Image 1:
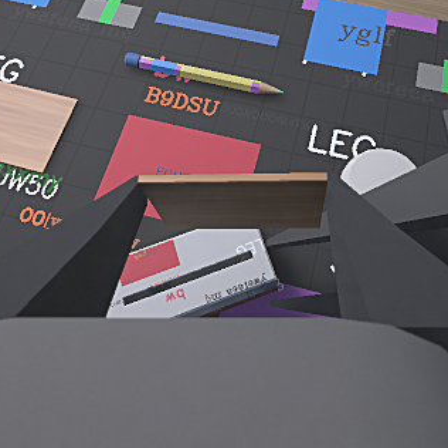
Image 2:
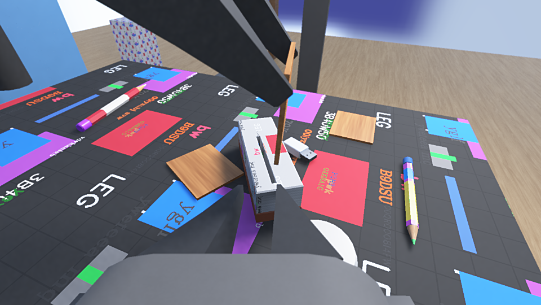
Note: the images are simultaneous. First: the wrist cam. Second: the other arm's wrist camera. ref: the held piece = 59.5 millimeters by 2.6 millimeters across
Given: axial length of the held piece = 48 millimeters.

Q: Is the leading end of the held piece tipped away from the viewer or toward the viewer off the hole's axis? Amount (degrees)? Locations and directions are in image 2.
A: toward, 1.7°

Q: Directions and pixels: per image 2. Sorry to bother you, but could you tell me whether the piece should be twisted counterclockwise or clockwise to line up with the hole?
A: Counterclockwise

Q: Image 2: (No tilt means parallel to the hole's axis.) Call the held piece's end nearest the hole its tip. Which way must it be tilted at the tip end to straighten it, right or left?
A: right

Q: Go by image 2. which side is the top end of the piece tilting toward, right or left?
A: right

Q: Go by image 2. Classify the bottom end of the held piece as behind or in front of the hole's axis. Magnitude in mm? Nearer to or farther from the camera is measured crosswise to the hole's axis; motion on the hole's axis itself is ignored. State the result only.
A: in front, 27.1 mm

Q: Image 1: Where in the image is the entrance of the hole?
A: [189, 277]

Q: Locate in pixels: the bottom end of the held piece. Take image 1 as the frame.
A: [243, 225]

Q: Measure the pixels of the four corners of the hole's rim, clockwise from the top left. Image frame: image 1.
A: [122, 298], [251, 250], [253, 257], [124, 305]

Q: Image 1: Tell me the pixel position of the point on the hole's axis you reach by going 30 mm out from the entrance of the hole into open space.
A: [178, 264]

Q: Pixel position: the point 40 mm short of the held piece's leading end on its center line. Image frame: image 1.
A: [234, 187]

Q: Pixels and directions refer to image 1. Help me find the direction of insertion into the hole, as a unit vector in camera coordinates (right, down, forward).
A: [0.02, 0.46, 0.89]

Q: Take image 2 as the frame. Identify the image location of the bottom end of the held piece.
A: [280, 135]

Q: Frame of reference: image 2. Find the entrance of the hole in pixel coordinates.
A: [265, 156]

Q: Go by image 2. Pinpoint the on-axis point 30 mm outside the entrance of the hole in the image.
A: [265, 124]

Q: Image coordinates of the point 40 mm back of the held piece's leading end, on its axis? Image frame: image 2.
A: [288, 71]

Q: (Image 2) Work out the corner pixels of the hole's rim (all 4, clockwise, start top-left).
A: [256, 136], [259, 135], [276, 182], [271, 183]

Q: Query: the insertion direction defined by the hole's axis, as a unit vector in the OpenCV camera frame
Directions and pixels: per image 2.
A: [-0.02, 0.79, 0.61]

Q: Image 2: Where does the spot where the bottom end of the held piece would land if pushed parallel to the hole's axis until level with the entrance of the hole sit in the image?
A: [278, 180]

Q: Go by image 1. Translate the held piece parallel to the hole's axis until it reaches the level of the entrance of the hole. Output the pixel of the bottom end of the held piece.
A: [247, 247]

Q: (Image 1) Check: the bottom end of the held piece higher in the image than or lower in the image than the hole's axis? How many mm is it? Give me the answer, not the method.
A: higher, 13.1 mm

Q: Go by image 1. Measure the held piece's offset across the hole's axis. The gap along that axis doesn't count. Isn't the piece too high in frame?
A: Yes

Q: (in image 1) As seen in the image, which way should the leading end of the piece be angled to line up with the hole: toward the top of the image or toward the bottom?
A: top

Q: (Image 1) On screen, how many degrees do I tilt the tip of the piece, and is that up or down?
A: 3.1°, up
